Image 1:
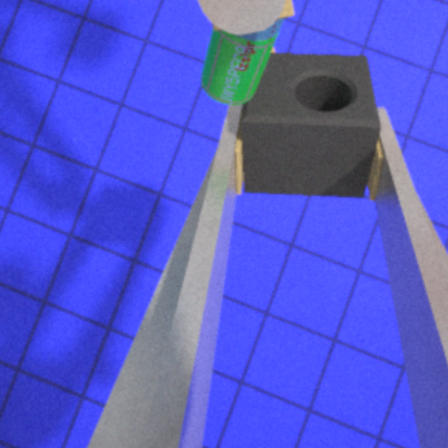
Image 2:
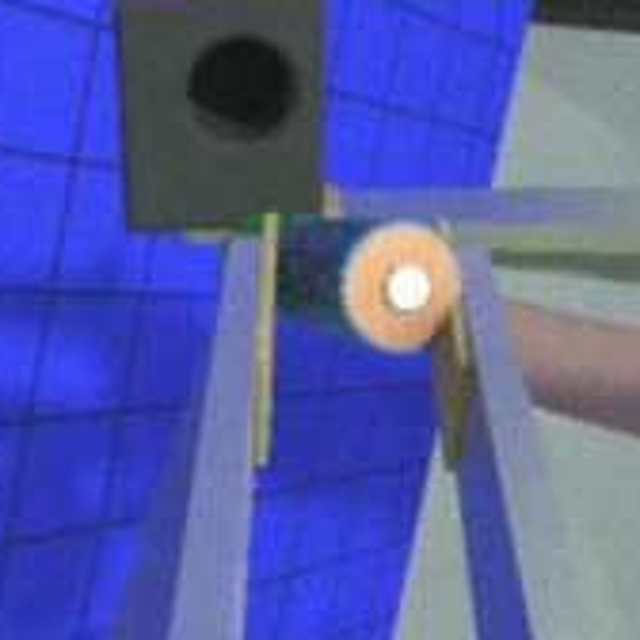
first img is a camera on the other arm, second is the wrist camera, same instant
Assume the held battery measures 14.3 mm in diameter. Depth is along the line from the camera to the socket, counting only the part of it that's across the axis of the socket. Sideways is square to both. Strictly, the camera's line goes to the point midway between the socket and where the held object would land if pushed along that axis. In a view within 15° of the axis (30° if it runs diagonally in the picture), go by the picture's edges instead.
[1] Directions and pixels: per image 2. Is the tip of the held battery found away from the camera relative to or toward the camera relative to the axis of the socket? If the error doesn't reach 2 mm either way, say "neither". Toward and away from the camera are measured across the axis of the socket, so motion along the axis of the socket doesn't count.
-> Away
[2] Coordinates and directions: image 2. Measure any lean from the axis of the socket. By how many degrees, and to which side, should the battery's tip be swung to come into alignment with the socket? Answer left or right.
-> 16 degrees, right
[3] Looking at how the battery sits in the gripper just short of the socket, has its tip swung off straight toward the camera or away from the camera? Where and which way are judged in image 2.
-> Its tip has swung 11° away from the camera.
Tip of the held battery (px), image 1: (228, 83)
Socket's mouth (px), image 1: (323, 89)
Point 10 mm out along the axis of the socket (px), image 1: (327, 57)
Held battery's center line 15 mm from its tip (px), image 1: (241, 42)
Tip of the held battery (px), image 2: (264, 261)
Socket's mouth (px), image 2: (241, 93)
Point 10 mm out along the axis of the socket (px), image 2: (248, 108)
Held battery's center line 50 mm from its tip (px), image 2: (403, 287)
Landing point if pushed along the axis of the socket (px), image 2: (262, 254)
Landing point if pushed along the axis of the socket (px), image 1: (228, 93)
